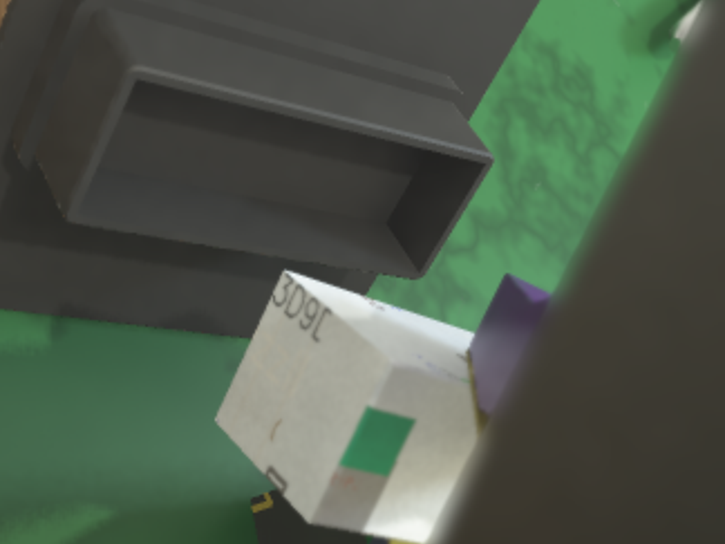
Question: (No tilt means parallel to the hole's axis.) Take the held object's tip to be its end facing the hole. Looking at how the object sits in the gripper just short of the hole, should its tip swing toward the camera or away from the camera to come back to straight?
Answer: Its tip should swing 12° toward the camera.
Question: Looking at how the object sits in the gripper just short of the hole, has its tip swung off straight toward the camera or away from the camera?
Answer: Its tip has swung 12° away from the camera.
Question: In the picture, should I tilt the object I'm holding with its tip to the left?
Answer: No
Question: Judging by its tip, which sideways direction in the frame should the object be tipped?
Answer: Right
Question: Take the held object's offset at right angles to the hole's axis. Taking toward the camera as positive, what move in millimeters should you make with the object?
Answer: 11.9 mm
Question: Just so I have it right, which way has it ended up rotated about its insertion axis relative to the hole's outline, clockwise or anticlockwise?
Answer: Clockwise
